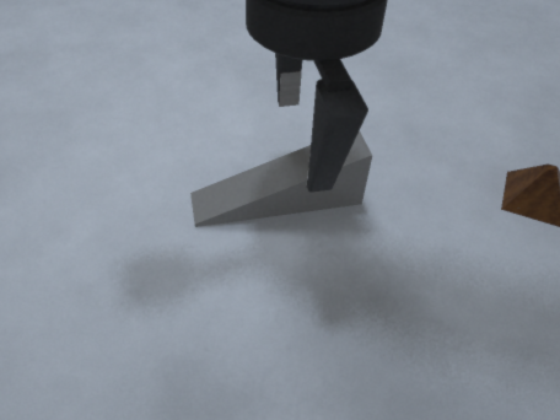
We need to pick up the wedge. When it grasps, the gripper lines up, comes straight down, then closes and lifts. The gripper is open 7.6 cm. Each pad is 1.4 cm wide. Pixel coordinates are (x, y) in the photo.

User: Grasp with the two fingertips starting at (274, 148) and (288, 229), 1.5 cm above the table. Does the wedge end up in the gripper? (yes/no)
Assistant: yes
